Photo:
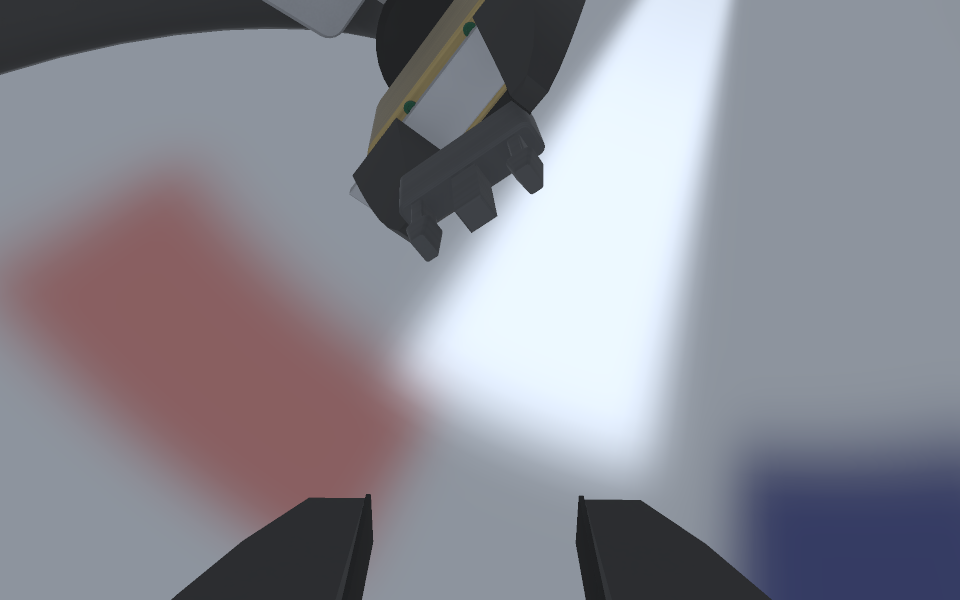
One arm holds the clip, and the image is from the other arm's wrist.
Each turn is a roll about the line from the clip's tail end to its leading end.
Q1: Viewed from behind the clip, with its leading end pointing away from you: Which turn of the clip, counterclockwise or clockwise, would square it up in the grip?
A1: Clockwise
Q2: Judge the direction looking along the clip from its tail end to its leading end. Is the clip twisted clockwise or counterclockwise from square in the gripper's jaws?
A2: Counterclockwise
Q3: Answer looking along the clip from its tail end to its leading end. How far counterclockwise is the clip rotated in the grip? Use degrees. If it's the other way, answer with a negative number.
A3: 17
